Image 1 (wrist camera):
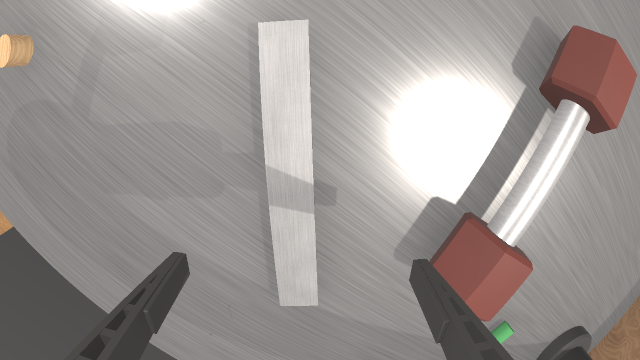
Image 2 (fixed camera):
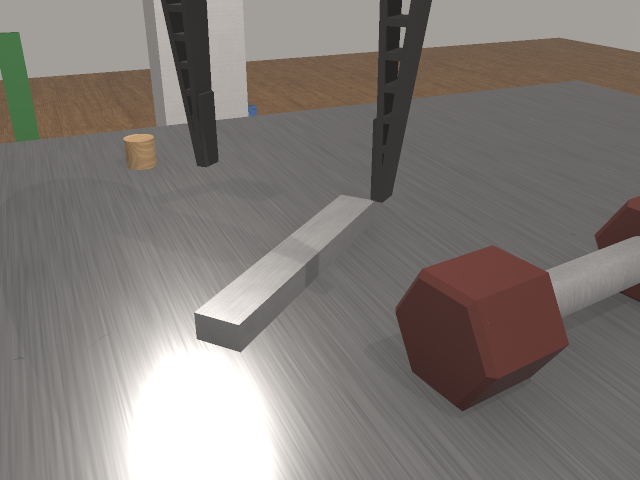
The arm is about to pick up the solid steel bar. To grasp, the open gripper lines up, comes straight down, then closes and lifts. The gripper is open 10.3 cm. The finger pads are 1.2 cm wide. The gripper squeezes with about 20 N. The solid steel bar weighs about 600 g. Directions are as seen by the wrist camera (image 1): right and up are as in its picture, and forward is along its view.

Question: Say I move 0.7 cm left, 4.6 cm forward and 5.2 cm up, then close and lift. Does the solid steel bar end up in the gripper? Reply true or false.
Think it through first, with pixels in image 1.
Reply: Open fingertips: (206, 157) and (378, 161)
Their height above the table: 0.8 cm
Way in: clear.
The fingers overlap it by 0.8 cm from their tips.
Width at the pads: 2.6 cm
Once gripped, the pads press on it head-on.
Weight: about 600 g
Center of mass: (291, 179), 1.2 cm horizontally from the middle of where it's gripped
The pads can hold that.
Answer: true
